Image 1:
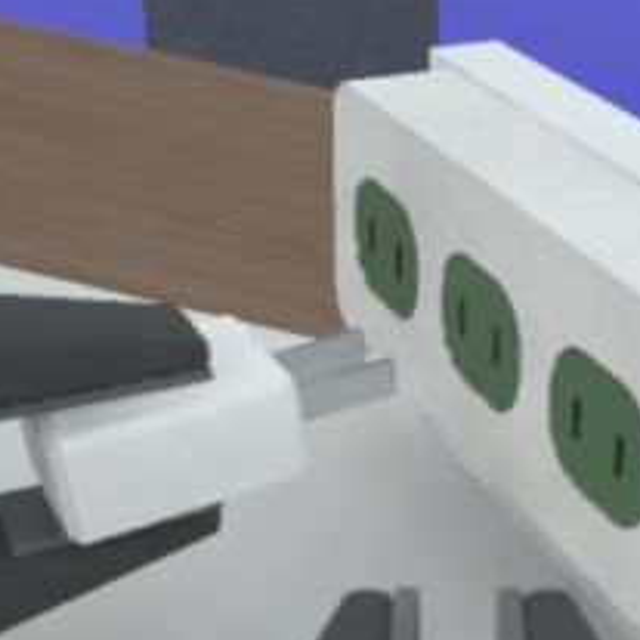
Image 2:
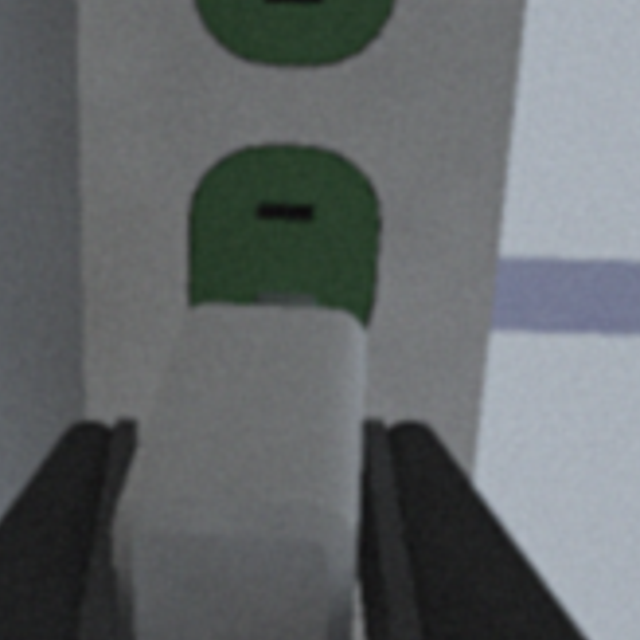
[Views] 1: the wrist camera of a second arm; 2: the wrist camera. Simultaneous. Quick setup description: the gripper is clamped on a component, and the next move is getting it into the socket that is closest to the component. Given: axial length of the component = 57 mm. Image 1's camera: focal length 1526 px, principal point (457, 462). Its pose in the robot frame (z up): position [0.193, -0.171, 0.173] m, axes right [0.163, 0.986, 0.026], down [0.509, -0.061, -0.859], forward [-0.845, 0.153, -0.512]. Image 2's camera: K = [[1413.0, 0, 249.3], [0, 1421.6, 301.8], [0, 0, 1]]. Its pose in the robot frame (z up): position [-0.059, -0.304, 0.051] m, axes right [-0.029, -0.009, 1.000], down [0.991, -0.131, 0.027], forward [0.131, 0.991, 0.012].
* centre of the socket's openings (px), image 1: (478, 332)
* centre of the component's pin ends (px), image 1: (379, 359)
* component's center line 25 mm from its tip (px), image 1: (237, 401)
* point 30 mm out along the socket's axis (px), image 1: (316, 363)
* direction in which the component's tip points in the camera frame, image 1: [0.89, -0.29, 0.34]
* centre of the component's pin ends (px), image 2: (285, 348)
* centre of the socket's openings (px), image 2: (283, 259)
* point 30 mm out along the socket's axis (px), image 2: (289, 367)
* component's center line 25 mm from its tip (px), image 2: (266, 461)
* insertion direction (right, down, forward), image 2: [0.00, -0.41, 0.91]
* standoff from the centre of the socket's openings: 0.0200 m
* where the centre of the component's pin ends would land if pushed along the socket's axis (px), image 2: (281, 278)
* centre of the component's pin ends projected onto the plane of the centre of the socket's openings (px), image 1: (486, 338)

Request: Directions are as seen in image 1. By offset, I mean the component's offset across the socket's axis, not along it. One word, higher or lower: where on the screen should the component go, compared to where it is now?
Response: higher

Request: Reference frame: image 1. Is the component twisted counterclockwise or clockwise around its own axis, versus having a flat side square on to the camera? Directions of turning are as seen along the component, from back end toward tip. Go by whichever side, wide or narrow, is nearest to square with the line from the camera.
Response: clockwise

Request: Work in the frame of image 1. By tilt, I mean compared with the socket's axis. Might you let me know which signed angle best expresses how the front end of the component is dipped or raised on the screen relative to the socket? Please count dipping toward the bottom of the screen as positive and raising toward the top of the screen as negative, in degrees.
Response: -5°

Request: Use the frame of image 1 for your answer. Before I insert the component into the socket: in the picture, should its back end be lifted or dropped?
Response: Lifted

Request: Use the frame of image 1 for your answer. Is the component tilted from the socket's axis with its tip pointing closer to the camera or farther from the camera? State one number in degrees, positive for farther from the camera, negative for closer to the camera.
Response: -3

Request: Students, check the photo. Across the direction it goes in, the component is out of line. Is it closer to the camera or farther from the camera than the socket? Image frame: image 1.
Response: Closer
